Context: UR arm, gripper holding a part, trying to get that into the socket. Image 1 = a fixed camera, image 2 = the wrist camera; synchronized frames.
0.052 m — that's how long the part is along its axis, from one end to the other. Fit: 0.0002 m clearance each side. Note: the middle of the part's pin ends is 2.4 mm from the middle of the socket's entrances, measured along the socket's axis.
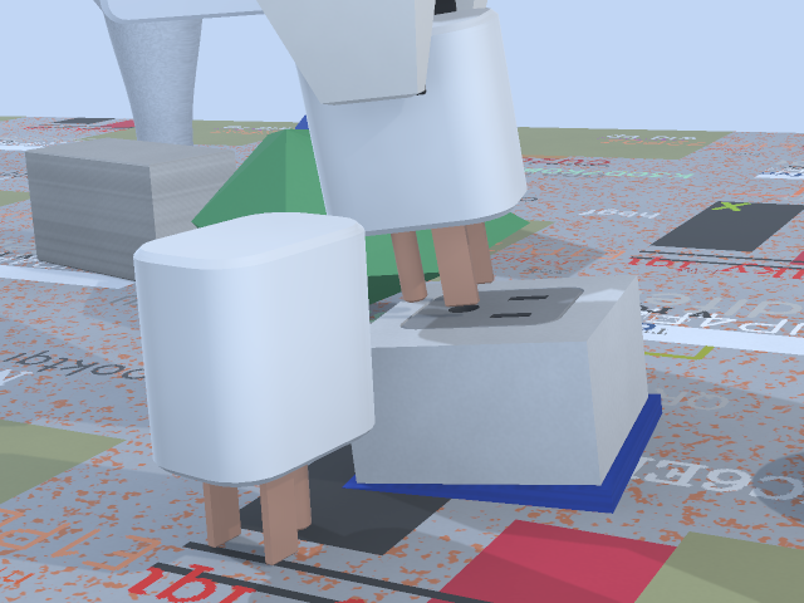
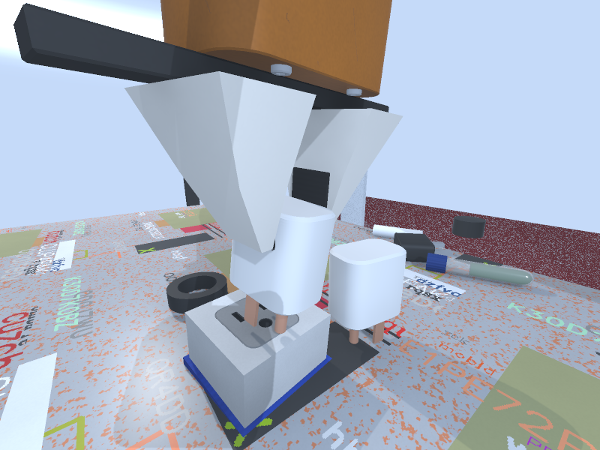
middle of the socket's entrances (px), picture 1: (493, 307)
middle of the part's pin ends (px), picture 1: (445, 296)
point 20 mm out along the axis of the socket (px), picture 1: (481, 203)
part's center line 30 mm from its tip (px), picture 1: (416, 143)
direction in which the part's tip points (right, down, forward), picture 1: [0.18, 0.94, 0.28]
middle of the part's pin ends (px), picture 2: (270, 323)
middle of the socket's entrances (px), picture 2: (257, 316)
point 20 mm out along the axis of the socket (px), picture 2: (257, 276)
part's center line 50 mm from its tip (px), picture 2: (284, 207)
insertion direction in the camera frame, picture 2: [-0.05, 0.95, 0.32]
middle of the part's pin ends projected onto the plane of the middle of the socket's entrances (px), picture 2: (270, 327)
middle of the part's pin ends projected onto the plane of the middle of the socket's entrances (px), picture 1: (446, 308)
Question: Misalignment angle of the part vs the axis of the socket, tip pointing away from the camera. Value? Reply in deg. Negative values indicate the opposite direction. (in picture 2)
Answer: -1
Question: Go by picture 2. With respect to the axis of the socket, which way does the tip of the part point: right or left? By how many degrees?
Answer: left, 5 deg
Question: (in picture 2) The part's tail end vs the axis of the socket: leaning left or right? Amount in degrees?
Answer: right, 5 deg
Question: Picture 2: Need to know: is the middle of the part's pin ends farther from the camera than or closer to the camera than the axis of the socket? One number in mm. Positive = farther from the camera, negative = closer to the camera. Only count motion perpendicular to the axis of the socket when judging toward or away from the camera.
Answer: -8
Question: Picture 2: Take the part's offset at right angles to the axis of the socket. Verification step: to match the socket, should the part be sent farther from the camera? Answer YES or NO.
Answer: YES
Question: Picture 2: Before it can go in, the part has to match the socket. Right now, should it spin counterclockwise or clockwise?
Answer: clockwise
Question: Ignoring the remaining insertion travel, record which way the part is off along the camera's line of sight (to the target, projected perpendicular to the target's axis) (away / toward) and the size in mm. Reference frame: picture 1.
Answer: Away, 4 mm
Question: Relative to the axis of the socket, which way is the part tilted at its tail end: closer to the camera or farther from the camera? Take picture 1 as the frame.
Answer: closer
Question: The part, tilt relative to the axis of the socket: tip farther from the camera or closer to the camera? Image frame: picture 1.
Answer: farther
